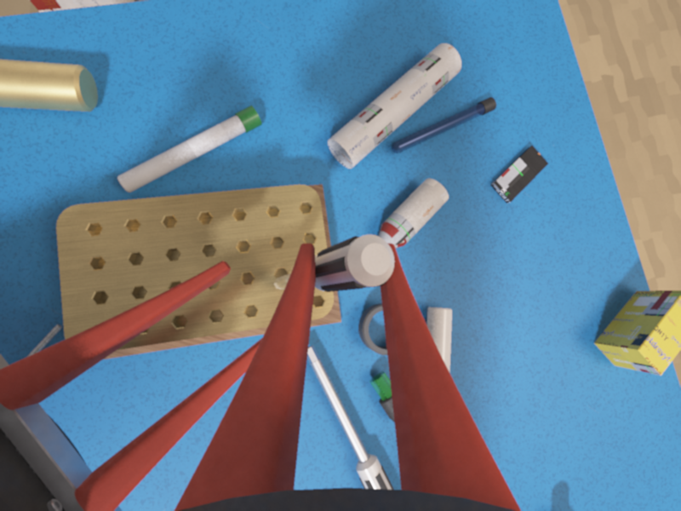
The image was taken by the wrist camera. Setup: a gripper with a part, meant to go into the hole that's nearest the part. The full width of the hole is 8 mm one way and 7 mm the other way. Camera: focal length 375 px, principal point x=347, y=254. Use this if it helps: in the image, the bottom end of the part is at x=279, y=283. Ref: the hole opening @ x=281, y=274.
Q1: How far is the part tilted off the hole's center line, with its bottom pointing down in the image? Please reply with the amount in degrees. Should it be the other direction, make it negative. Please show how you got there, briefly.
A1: Bottom at x=279, y=283
50 mm back along its center line: x=302, y=277
If it were straight, that would be at x=278, y=280
The difference has a component of 2.7 px up in the image
At about 2.11 px/mm, that's 2.7 / 2.11 = 1.3 mm
Its tail end leans asin(1.3 / 50) = 1° that way, so its bottom points down in the image
So: 1
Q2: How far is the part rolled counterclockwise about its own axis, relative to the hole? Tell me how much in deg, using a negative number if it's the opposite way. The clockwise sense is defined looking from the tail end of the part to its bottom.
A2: -8
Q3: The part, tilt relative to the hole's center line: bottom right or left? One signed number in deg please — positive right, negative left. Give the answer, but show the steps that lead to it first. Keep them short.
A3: Bottom at x=279, y=283
50 mm back along its center line: x=302, y=277
If it were straight, that would be at x=278, y=280
The difference has a component of 23.9 px right
At about 2.13 px/mm, that's 23.9 / 2.13 = 11.2 mm
Its tail end leans asin(11.2 / 50) = 13° that way, so its bottom points left
So: -13
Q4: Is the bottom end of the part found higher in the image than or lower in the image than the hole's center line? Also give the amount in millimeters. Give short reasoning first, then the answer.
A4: Bottom at x=279, y=283, hole at x=281, y=274
Gap along the axis ≈ 5.1 mm
Pushed straight in, it lands at x=279, y=283
Its miss has a component of 9.9 px down in the image
Scale that way ≈ 1.63 px/mm
Offset = 9.9 / 1.63 = 6.1 mm
So: 6.1 mm lower
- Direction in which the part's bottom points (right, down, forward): [-0.38, 0.13, 0.92]
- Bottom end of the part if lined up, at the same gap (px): x=281, y=273
